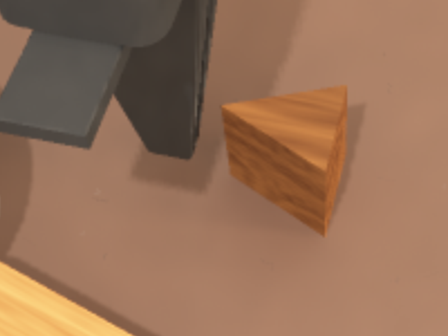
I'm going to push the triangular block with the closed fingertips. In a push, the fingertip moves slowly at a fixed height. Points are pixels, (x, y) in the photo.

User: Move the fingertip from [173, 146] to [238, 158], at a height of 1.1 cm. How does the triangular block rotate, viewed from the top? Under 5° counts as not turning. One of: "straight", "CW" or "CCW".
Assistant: straight
